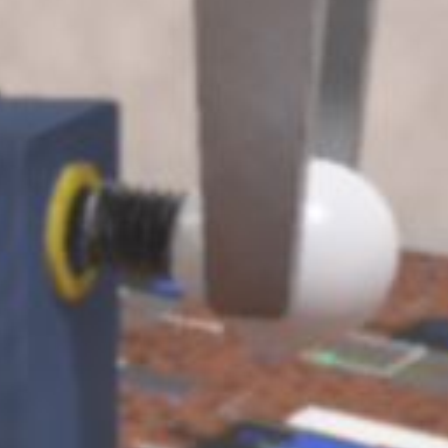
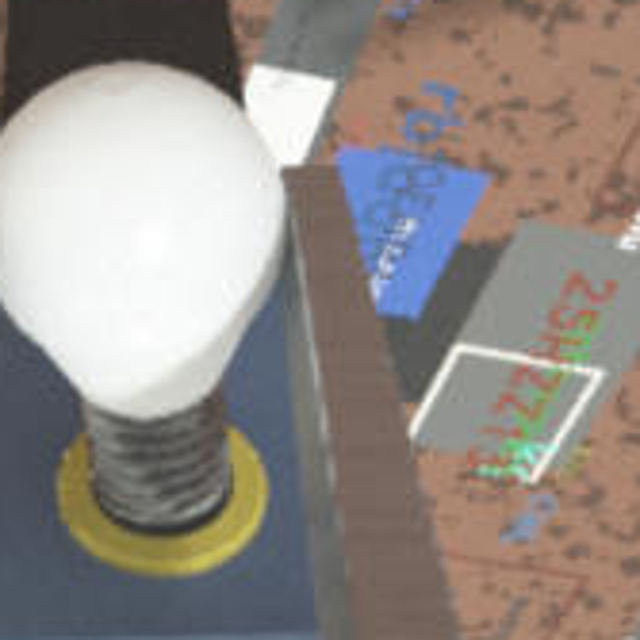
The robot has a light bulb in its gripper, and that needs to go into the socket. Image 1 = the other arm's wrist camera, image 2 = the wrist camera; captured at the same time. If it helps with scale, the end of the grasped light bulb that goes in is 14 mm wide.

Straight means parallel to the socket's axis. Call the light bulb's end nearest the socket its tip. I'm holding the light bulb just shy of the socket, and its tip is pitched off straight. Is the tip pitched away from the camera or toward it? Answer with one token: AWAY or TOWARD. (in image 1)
TOWARD
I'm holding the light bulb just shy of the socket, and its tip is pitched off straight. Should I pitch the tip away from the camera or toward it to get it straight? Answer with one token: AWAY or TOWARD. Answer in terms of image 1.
AWAY
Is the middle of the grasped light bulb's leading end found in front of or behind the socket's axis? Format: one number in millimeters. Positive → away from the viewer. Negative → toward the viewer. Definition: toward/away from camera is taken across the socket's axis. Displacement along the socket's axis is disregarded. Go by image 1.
0
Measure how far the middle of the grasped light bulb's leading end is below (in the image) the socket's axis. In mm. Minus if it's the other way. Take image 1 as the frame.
-1
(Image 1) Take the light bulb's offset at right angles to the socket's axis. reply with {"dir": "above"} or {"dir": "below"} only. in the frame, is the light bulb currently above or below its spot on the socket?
{"dir": "above"}
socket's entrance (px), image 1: [81, 232]
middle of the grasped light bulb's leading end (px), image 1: [94, 224]
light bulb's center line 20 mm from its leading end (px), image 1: [225, 245]
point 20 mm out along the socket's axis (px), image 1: [210, 241]
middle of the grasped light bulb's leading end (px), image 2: [161, 475]
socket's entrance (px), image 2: [161, 479]
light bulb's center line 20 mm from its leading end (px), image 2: [142, 312]
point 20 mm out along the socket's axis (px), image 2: [159, 332]
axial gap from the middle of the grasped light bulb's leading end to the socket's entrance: 2 mm
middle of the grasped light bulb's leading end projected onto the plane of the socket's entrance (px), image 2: [161, 489]
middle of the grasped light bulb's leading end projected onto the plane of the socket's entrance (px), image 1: [81, 223]
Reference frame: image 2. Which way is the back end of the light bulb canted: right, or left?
It's canted left.
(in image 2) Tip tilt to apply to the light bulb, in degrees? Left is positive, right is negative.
+4°
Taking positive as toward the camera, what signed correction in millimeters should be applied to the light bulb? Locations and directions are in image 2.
-1 mm
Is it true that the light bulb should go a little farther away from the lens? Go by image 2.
Yes
